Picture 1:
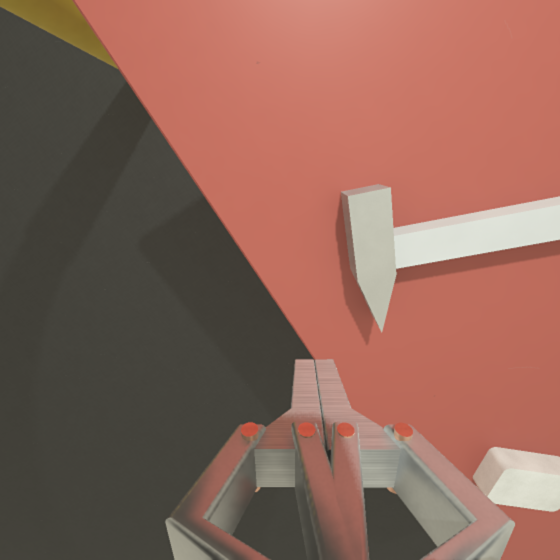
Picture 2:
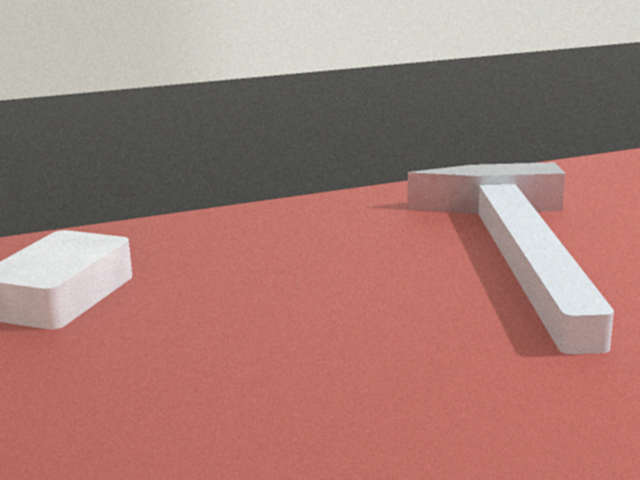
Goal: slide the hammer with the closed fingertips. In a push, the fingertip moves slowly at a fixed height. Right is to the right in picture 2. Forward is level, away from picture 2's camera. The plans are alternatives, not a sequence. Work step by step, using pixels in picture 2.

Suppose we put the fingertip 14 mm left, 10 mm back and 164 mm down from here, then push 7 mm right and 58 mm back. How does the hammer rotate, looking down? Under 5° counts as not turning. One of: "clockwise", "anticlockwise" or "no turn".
Center of mass: (501, 194)
Path: (476, 180) to (497, 200)
Looking along the push, its line passes 1 mm right of the center of mass.
That leaves almost no lever to turn it.
Answer: no turn

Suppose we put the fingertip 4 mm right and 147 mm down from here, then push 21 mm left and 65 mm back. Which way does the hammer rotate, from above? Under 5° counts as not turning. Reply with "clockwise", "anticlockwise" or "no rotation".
Center of mass: (501, 194)
Path: (497, 157) to (486, 179)
Looking along the push, its line passes 14 mm right of the center of mass.
Pushing on the right turns it counterclockwise.
Answer: anticlockwise

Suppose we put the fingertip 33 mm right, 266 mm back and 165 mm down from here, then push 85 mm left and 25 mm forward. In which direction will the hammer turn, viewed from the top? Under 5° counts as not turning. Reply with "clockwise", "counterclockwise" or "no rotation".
Center of mass: (501, 194)
Path: (622, 302) to (475, 288)
Looking along the push, its line passes 171 mm left of the center of mass.
Pushing on the left turns it clockwise.
Answer: clockwise

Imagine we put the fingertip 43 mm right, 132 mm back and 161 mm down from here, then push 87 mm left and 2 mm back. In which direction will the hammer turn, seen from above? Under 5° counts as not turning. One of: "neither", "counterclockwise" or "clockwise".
Center of mass: (501, 194)
Path: (580, 221) to (463, 224)
Looking along the push, its line passes 57 mm left of the center of mass.
Pushing on the left turns it clockwise.
Answer: clockwise

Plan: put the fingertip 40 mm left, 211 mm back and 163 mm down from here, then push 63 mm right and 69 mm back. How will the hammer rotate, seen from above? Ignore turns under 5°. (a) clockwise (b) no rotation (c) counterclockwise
Center of mass: (501, 194)
Path: (487, 266) to (613, 308)
Looking along the push, its line passes 116 mm right of the center of mass.
Pushing on the right turns it counterclockwise.
Answer: c
